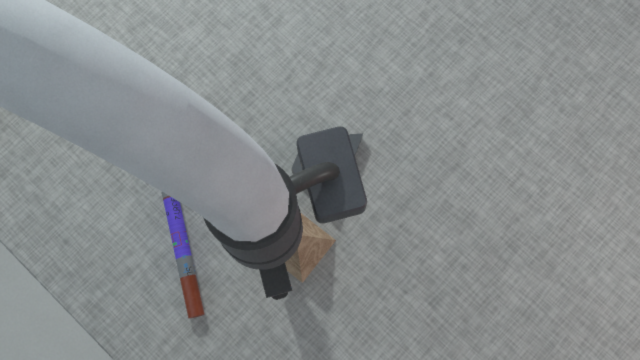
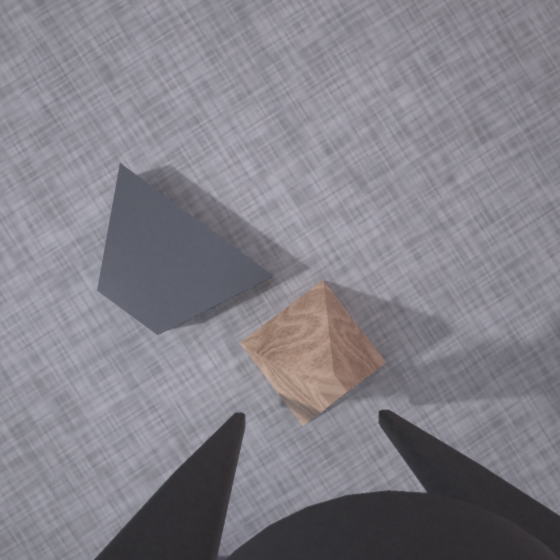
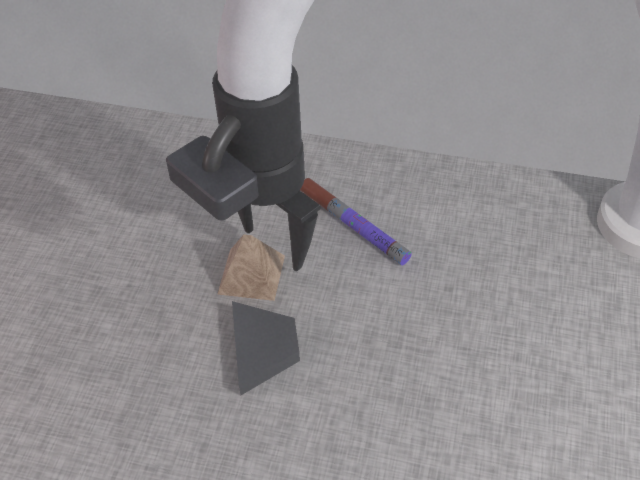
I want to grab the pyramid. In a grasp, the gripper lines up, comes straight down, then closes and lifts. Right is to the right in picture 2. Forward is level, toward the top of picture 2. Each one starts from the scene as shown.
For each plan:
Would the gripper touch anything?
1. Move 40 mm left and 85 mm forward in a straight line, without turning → Yes.
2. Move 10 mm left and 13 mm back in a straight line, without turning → No.
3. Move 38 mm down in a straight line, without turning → Yes.
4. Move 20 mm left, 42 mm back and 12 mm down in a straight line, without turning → No.
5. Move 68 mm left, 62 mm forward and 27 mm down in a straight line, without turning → Yes.
